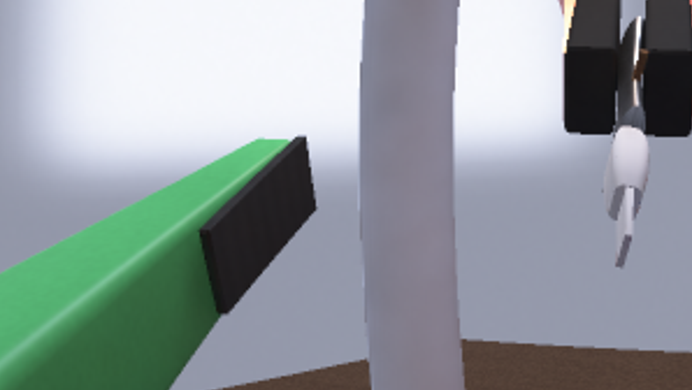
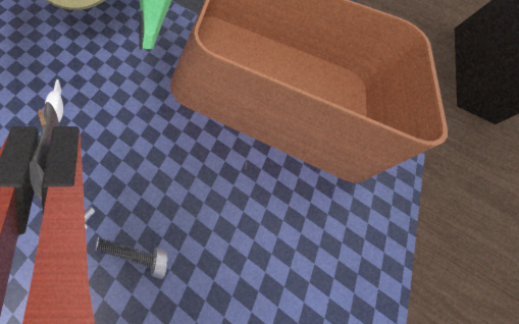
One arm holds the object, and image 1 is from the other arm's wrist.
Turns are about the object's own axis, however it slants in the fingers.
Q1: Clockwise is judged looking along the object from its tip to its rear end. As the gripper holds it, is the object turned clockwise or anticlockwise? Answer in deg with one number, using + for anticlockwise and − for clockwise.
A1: -12
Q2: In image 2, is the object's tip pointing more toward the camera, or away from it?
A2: Away
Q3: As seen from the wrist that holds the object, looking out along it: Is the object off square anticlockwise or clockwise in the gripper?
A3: Anticlockwise
